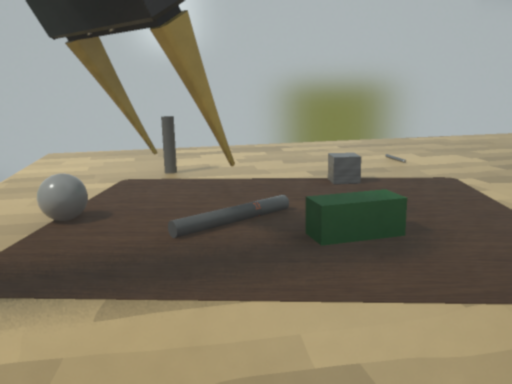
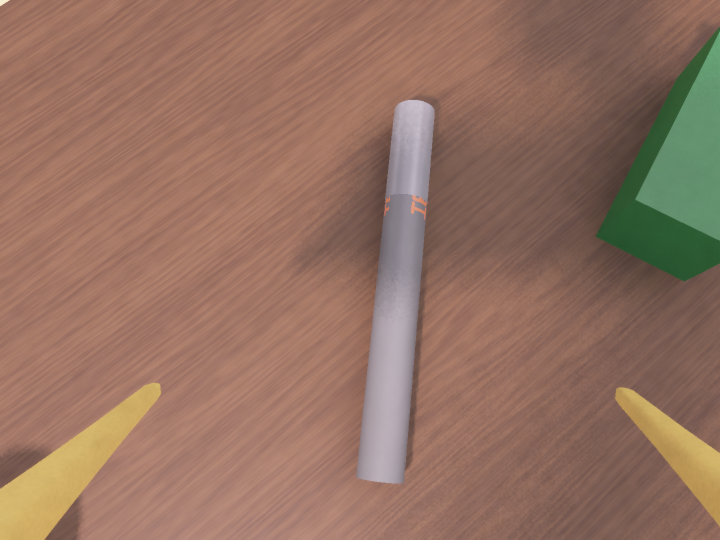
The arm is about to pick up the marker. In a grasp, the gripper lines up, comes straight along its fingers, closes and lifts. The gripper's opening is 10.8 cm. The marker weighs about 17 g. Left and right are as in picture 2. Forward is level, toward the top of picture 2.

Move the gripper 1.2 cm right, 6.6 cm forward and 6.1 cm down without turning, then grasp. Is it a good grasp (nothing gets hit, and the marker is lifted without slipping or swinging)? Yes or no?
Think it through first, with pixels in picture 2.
Open fingertips: [270, 225] and [558, 224]
Their height above the table: 0.9 cm
Way in: clear.
The fingers overlap it by 0.9 cm from their tips.
Width at the pads: 1.6 cm
Once gripped, the pads press on it about 10° from head-on.
Weight: about 17 g
Center of mass: [399, 277]
The pads can hold that.
Answer: Yes
